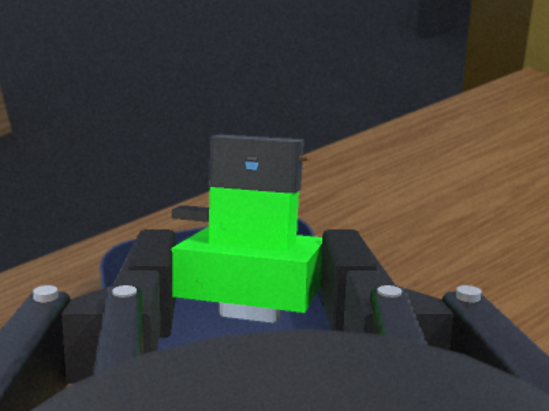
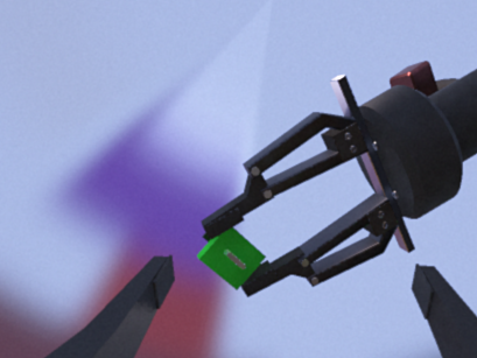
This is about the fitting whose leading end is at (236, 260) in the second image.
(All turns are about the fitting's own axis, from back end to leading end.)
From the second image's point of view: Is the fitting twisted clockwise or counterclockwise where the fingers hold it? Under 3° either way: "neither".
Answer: counterclockwise
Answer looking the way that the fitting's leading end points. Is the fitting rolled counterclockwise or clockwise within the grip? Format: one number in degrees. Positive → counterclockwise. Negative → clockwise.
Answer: -16
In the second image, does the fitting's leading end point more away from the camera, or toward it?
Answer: toward
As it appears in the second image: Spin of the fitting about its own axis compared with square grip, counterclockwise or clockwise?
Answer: counterclockwise
